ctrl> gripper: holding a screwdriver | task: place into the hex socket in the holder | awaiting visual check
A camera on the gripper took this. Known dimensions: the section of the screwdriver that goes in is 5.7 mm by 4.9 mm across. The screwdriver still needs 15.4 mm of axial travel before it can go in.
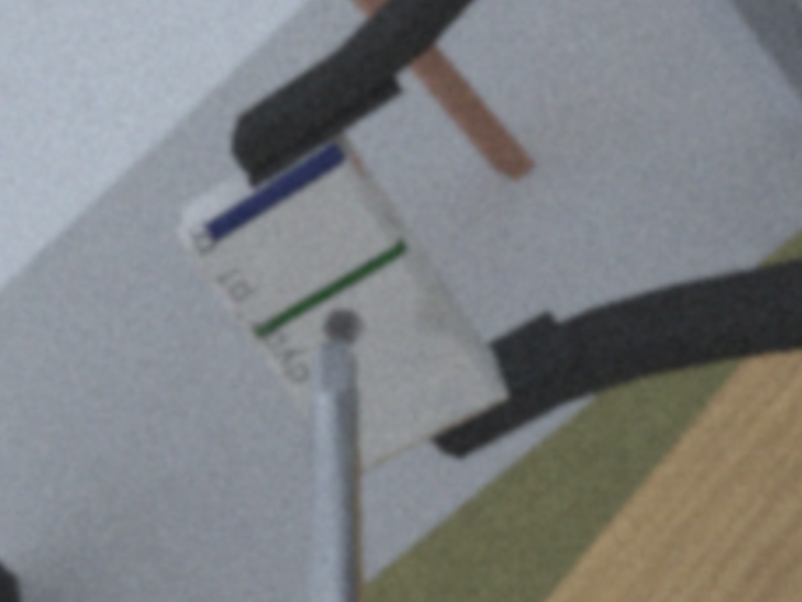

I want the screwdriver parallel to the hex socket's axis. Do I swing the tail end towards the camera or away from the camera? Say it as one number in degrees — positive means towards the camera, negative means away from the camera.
14
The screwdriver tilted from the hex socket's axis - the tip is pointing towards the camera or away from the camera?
towards
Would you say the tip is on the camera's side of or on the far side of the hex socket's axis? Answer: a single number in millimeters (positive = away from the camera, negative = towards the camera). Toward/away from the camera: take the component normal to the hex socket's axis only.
-3.1
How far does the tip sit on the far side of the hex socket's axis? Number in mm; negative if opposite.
-3.1
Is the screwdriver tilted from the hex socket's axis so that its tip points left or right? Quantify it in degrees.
right, 3 degrees
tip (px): (333, 355)
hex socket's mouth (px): (343, 327)
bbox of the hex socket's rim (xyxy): [322, 309, 364, 344]
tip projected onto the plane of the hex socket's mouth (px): (329, 307)
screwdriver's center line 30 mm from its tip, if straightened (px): (345, 475)
